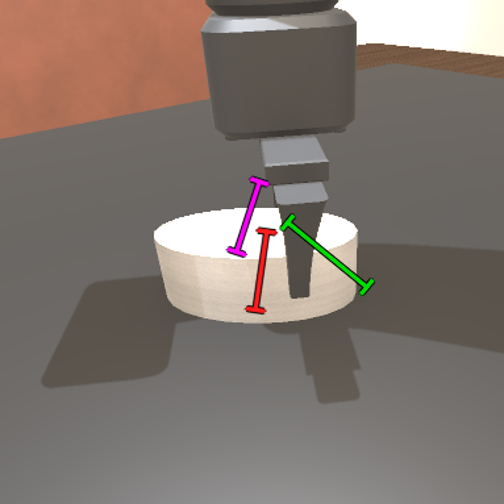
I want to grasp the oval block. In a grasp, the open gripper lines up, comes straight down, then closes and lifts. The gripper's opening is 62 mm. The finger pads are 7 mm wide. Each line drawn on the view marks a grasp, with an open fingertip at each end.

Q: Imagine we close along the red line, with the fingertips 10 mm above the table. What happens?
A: It's held firmly, and lifts cleanly.
